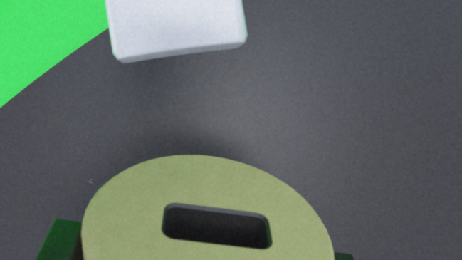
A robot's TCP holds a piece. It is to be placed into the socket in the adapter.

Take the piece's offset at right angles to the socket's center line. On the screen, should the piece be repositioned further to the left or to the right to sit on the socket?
It should be repositioned further to the right.

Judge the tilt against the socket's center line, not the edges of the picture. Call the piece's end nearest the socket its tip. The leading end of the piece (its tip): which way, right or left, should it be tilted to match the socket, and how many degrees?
Left, 16°

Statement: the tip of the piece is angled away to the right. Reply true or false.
true

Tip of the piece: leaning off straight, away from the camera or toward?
Toward

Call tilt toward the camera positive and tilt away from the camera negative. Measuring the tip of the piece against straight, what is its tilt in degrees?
+21°

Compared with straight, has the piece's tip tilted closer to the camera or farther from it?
Closer to the camera.
